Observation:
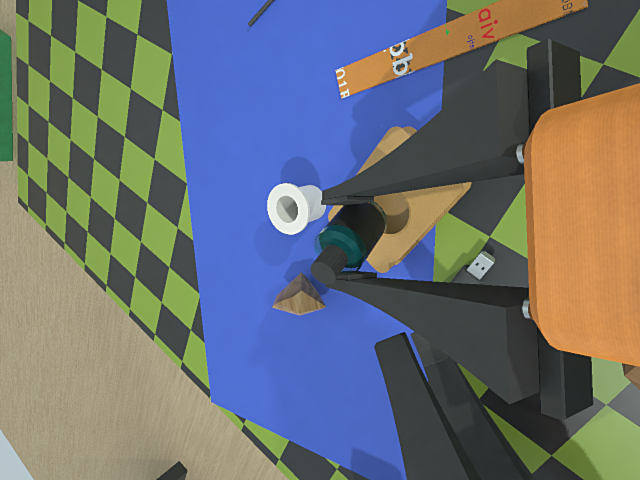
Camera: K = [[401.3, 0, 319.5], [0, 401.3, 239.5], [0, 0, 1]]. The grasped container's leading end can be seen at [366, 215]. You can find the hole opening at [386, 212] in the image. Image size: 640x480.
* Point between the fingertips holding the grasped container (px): [335, 238]
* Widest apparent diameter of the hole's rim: 45 px
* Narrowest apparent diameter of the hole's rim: 41 px
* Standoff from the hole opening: 30.3 mm
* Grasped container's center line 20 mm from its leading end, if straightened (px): [345, 224]
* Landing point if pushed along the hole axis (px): [391, 205]

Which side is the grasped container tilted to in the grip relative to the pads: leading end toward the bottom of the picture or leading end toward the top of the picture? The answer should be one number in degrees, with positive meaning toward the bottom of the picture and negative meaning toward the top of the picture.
-32

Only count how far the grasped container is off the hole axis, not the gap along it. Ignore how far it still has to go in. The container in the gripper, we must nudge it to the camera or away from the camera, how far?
Away from the camera, 4.2 mm.

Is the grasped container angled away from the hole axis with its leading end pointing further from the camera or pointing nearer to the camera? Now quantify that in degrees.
7° nearer

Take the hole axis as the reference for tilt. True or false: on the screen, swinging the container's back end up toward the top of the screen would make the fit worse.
False

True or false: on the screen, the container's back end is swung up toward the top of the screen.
False
